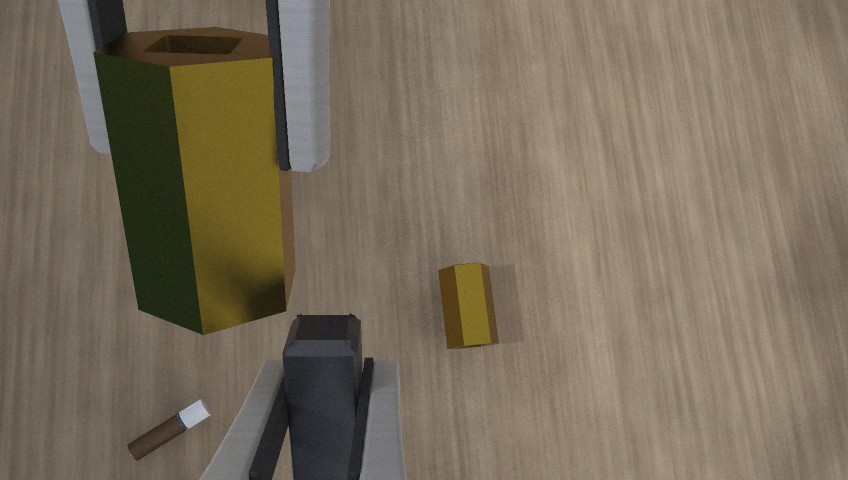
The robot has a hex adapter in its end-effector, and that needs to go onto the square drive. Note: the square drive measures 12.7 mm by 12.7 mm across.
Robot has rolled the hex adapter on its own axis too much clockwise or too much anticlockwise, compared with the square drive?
anticlockwise

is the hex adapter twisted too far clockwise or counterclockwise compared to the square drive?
counterclockwise

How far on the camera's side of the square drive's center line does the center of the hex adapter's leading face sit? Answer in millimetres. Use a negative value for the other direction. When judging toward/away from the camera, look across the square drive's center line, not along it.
-16.3

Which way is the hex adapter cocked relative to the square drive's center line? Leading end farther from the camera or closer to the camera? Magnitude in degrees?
farther, 5°

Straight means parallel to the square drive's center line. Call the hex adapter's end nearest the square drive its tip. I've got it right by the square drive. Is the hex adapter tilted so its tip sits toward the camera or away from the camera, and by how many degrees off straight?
Tip away from the camera, 5°
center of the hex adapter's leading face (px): (221, 289)
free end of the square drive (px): (322, 327)
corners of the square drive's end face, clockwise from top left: (297, 312), (354, 312), (350, 342), (288, 342)
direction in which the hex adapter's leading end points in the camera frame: [-0.04, 0.89, 0.46]
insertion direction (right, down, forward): [0.00, 0.92, 0.39]
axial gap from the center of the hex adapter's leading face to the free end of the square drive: 1.4 mm
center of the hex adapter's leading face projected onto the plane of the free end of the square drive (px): (222, 296)
